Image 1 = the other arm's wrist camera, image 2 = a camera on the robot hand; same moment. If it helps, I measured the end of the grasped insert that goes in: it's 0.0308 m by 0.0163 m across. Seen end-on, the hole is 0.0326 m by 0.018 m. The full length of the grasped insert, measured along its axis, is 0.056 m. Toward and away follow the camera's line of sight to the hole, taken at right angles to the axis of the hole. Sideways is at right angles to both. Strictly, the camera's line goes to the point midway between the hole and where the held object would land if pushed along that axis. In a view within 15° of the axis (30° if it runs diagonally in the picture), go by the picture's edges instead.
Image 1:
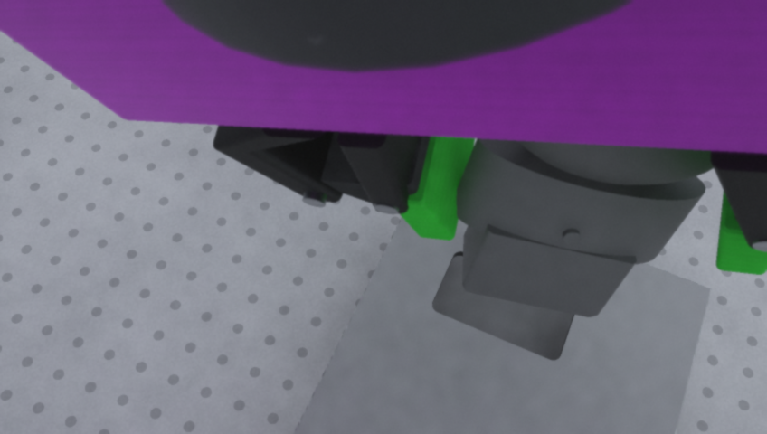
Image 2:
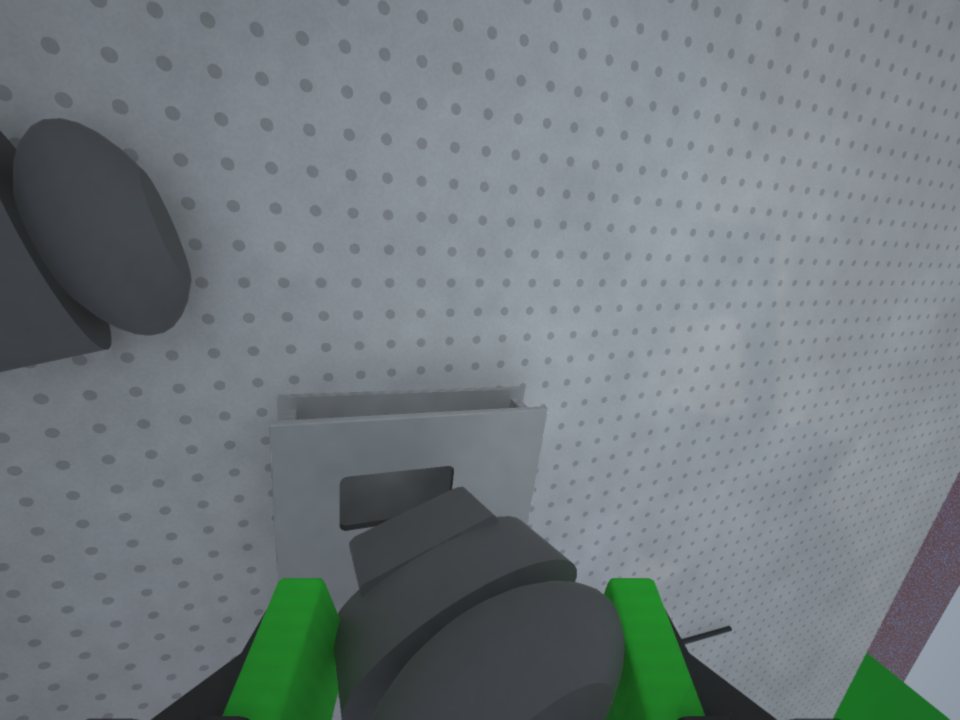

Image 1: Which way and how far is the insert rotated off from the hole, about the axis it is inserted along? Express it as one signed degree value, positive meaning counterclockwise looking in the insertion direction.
+17°
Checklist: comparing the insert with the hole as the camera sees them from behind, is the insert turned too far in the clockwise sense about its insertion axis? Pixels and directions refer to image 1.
No
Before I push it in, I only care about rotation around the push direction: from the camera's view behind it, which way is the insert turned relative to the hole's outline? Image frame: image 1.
Counterclockwise
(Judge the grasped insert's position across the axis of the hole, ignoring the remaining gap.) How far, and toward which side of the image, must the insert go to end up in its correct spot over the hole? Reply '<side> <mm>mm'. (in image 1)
left 2.0mm
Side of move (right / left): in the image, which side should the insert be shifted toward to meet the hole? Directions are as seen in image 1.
Left
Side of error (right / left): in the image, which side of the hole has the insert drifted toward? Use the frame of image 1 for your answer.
Right
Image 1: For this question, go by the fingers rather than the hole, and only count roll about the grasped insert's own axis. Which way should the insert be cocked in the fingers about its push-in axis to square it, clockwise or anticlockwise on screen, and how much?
clockwise, 16°
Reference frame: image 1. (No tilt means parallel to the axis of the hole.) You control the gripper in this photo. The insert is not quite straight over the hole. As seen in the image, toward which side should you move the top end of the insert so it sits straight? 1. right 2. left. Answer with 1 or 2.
2
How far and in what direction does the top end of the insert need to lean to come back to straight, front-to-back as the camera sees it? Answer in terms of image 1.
16° toward the camera
